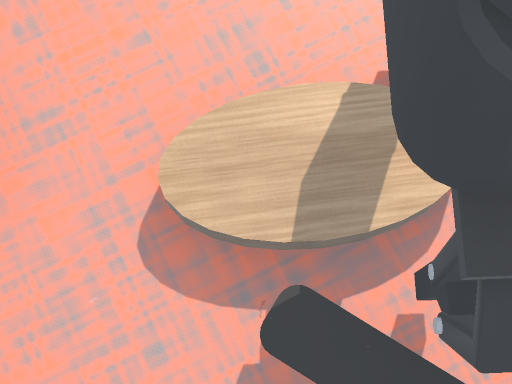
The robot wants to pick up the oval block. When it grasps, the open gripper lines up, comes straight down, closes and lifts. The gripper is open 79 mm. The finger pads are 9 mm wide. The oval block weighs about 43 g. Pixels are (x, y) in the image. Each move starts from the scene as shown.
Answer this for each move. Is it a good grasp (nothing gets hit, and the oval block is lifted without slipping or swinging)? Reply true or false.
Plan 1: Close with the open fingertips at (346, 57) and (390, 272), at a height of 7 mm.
true
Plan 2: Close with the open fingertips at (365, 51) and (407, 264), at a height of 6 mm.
true
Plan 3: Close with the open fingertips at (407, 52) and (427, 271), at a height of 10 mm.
true
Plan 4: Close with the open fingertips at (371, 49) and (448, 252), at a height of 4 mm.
true
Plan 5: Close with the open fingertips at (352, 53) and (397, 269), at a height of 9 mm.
true
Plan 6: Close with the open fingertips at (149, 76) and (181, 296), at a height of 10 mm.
false
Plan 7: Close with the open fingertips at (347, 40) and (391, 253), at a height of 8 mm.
true
